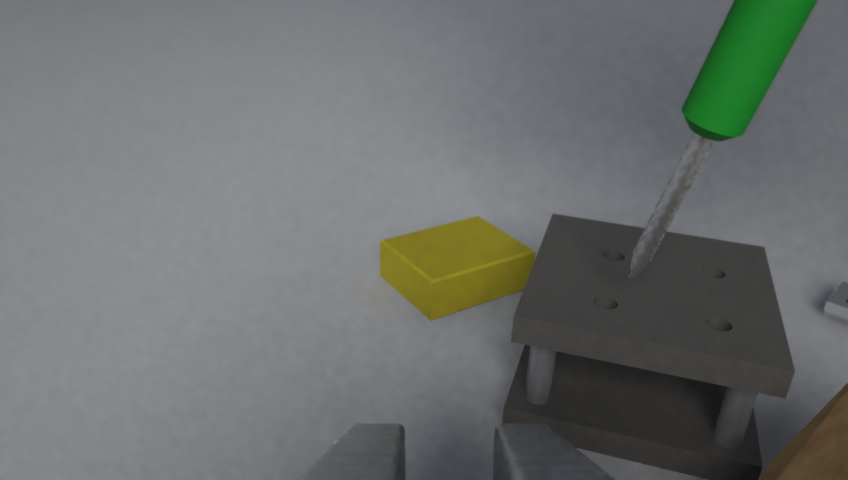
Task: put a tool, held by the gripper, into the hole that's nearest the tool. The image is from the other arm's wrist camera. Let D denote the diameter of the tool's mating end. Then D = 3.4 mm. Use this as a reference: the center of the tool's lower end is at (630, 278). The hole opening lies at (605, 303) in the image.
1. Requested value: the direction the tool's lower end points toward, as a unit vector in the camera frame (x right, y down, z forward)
[-0.23, 0.79, 0.57]

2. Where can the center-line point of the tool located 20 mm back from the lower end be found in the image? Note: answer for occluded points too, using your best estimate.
(678, 185)

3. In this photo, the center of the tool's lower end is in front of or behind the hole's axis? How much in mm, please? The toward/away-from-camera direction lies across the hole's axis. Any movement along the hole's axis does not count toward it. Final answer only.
2 mm in front

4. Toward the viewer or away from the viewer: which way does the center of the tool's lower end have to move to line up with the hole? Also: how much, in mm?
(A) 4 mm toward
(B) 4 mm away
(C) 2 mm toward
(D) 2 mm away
D

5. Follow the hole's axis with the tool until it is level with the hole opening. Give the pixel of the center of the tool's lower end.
(623, 311)

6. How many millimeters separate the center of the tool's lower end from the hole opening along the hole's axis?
7 mm

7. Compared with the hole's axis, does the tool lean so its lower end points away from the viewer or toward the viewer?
away

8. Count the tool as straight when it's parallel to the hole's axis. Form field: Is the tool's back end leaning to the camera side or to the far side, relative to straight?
The back end leans 4.8° to the camera side.

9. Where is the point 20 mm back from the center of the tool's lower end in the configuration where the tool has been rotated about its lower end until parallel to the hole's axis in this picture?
(650, 174)

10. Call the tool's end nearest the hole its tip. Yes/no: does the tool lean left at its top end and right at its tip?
no

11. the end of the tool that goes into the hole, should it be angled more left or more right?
right

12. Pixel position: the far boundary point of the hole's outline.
(606, 297)
